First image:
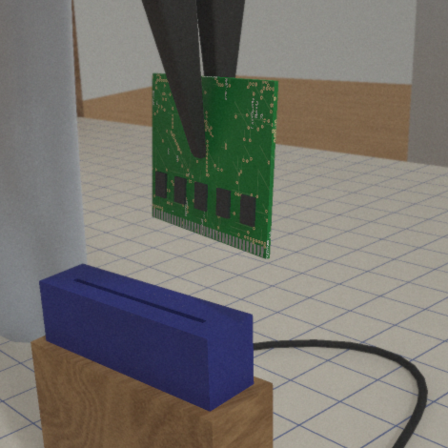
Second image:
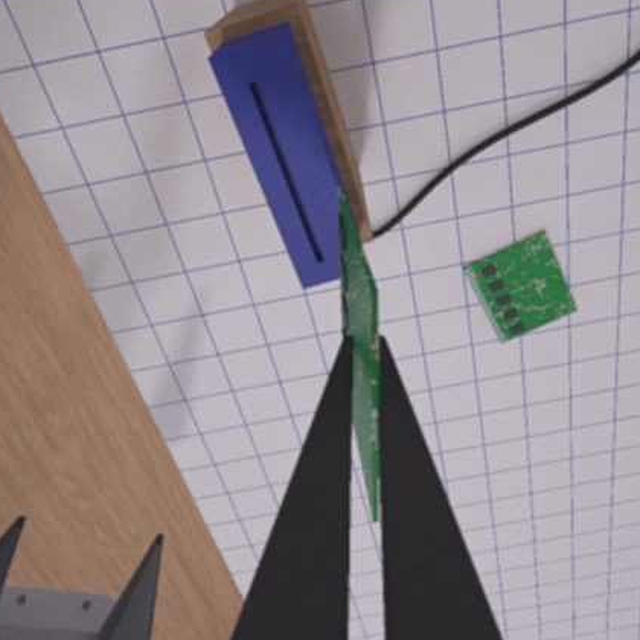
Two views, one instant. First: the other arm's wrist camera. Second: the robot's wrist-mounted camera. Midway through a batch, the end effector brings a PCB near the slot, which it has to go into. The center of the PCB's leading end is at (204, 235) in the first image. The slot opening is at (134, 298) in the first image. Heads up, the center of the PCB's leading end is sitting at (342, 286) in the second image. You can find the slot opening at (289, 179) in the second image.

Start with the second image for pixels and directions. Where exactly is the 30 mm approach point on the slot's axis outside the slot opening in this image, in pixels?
(285, 217)

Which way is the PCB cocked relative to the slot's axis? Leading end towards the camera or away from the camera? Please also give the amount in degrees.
2 deg away

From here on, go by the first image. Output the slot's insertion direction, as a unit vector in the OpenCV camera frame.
[0.10, 0.93, 0.36]

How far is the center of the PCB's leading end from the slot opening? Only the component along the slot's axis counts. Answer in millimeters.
30.5 mm

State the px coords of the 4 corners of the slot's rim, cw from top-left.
(72, 280), (77, 278), (206, 319), (201, 322)

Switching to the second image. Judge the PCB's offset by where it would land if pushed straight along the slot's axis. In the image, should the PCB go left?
Yes

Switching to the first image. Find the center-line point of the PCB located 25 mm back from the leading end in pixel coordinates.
(206, 170)

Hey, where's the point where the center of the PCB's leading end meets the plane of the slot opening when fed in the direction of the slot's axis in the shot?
(207, 309)

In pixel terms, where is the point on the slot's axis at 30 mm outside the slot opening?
(128, 229)

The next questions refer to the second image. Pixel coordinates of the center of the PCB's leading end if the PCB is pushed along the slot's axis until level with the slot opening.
(338, 241)

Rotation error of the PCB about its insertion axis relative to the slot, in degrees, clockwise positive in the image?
+16

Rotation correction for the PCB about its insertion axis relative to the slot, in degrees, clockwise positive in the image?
-16

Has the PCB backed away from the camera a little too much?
Yes

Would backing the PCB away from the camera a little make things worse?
Yes

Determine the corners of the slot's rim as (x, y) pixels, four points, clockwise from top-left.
(249, 85), (256, 82), (323, 259), (317, 261)

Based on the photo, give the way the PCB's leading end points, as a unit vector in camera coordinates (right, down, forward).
[-0.15, -0.40, 0.90]

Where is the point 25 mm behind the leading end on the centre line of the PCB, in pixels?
(353, 333)

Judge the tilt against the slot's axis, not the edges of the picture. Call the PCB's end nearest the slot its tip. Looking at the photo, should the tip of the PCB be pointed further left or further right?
It should be pointed further right.

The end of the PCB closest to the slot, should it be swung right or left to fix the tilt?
It should be swung right.

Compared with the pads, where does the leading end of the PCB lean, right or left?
left

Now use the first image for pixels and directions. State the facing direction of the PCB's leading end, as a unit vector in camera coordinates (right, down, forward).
[0.03, 0.95, 0.30]
